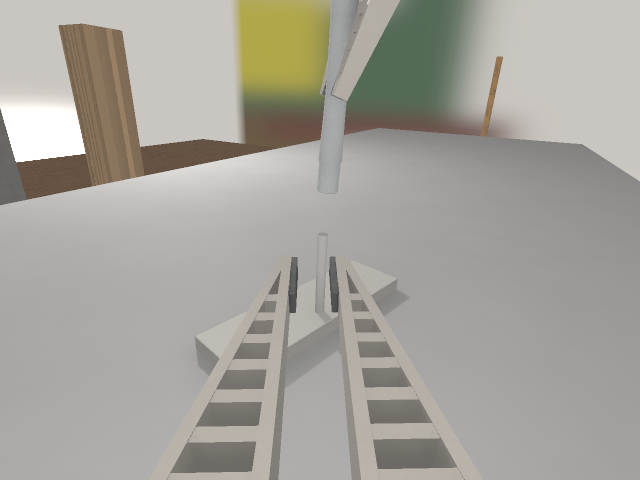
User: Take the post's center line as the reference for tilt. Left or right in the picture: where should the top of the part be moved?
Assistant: Left
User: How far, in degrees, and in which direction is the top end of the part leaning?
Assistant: 3° to the right
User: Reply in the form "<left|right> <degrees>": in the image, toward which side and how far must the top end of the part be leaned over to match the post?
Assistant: left 3
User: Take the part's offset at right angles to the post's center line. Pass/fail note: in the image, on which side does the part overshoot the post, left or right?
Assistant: Right
